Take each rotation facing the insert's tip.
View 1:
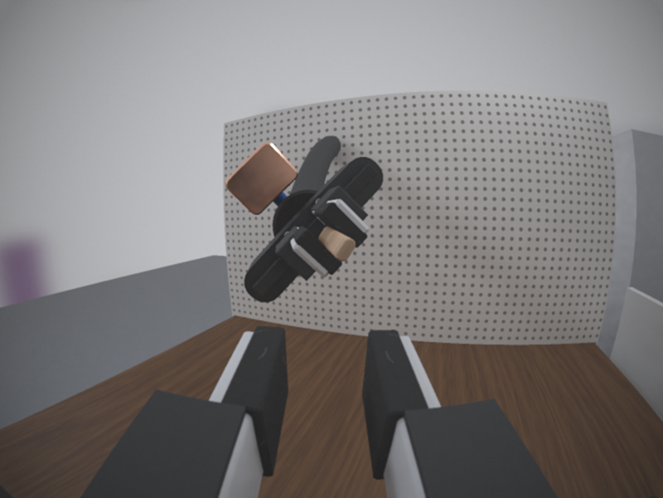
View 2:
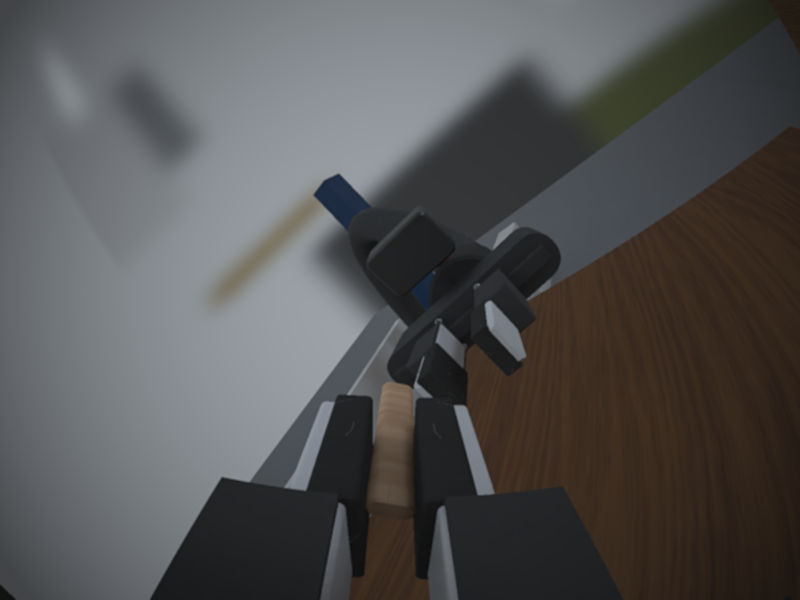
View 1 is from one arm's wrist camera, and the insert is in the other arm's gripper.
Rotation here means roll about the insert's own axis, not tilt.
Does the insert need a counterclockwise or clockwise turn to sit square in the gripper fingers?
Clockwise
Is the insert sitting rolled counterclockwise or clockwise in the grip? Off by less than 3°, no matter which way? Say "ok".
Counterclockwise
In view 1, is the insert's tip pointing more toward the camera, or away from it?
Toward
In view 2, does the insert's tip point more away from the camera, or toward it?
Away
